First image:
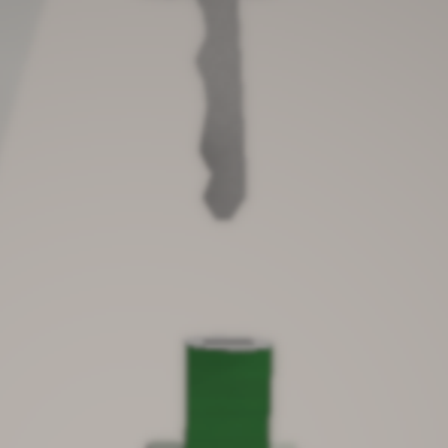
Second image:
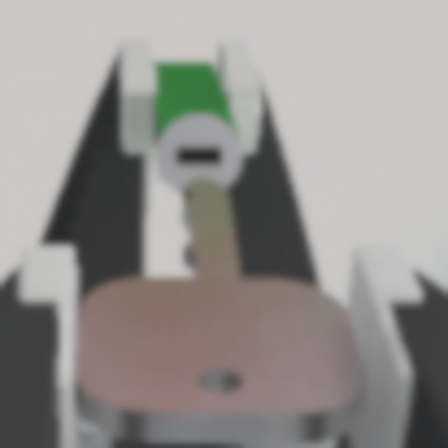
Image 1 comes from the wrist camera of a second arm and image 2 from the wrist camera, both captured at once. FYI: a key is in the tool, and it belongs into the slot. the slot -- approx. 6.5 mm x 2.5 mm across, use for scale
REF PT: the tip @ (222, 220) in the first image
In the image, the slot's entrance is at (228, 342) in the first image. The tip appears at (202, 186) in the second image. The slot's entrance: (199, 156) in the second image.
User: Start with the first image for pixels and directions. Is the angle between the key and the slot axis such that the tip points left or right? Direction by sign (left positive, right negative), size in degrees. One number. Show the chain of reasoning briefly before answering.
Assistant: Tip at (222, 220)
20 mm back along its center line: (216, 66)
If it were straight, that would be at (223, 67)
The difference has a component of 7.1 px left
At about 7.97 px/mm, that's 7.1 / 7.97 = 0.9 mm
Its rear end leans asin(0.9 / 20) = 3° that way, so its tip points right
=> -3

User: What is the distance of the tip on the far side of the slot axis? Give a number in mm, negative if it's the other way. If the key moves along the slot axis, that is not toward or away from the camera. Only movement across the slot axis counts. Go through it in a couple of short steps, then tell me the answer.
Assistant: The first image: tip at (222, 220), slot at (228, 342)
The second image: tip at (202, 186), slot at (199, 156)
Let g be the gap along the axis, d the offset away from the first image's camera, and s the offset to the right in the first image
s ≈ -1.0 mm
In the first image it looks 15.6 mm out along the axis: 0.99 g + 0.14 d = 15.6
In the second image it looks 3.8 mm out along the axis: 0.33 g - 0.88 d + 0.33 s = 3.8
Solving: g = 15.6 mm, d = 1.2 mm
=> 1.2

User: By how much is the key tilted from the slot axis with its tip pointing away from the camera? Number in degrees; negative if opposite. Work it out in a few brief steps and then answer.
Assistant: If it were straight, the key would be seen about 90° from end-on
It's seen about 88° from end-on
Its rear end leans 90 - 88 = 2° towards the camera, so its tip points away from the camera
=> 2

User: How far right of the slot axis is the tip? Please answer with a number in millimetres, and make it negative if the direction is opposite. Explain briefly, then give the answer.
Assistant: Tip at (222, 220), slot at (228, 342)
Gap along the axis ≈ 15.6 mm
Pushed straight in, it lands at (220, 340)
Its miss has a component of 7.8 px left
Scale that way ≈ 7.74 px/mm
Offset = 7.8 / 7.74 = 1.0 mm
=> -1.0
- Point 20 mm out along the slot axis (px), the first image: (230, 186)
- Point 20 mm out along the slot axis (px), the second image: (211, 208)
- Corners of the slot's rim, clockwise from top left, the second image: (175, 147), (222, 147), (222, 165), (175, 164)
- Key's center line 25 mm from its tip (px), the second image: (209, 271)
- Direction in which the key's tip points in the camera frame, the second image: [0.03, -0.47, 0.88]
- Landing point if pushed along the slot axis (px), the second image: (192, 148)

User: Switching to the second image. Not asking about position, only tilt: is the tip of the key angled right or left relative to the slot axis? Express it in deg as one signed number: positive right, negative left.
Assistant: 3
